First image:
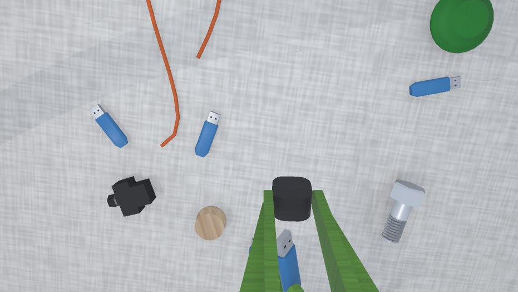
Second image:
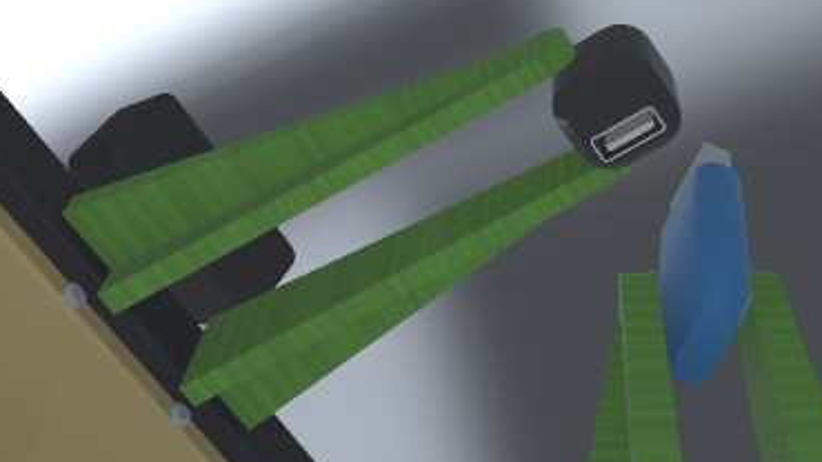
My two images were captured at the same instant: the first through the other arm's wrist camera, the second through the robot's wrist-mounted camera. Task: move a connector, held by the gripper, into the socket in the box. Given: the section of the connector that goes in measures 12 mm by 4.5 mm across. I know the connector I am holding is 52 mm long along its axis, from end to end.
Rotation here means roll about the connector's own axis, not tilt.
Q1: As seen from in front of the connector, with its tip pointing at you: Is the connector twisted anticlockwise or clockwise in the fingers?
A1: Anticlockwise
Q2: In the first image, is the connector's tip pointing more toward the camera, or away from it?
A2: Toward
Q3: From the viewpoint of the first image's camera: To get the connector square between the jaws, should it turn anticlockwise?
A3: No
